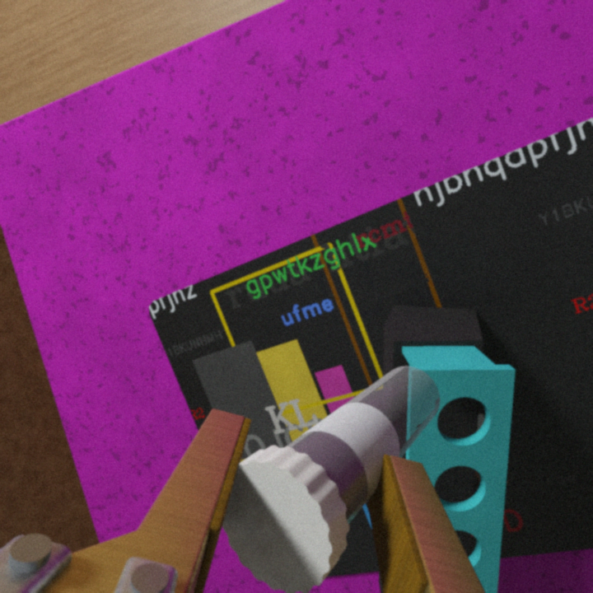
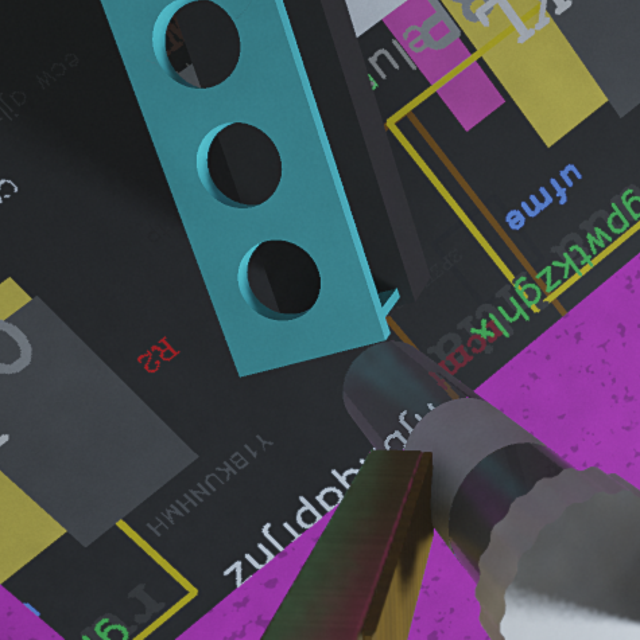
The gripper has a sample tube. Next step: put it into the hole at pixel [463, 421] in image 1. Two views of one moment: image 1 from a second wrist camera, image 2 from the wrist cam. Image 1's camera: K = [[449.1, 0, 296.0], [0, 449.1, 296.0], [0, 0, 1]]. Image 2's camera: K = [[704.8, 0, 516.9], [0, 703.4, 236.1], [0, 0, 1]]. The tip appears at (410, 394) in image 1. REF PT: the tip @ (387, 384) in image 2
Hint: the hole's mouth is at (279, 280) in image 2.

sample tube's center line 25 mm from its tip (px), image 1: (385, 418)
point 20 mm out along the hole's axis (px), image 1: (480, 446)
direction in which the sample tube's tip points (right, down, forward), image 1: [0.52, -0.11, 0.84]
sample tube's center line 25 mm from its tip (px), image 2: (424, 421)
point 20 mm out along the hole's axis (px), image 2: (248, 302)
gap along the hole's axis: 29.5 mm
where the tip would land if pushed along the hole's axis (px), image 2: (411, 341)
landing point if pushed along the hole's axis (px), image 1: (395, 365)
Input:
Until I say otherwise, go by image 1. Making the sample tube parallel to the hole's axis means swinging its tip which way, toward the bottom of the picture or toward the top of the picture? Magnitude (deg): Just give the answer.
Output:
3° up
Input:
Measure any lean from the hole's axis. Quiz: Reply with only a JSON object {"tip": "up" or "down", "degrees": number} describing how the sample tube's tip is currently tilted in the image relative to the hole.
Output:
{"tip": "down", "degrees": 3}
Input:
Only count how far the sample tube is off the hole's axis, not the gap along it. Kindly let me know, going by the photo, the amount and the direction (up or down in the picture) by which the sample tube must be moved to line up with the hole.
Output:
Down, 24.7 mm
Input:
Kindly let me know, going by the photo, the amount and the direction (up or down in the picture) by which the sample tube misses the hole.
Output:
Up, 24.7 mm
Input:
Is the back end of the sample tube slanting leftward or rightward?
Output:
It slants leftward.
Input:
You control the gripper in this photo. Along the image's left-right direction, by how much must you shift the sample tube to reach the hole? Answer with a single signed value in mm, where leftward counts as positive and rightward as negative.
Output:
-29.9 mm
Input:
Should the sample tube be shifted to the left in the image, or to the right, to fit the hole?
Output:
It should be shifted to the right.
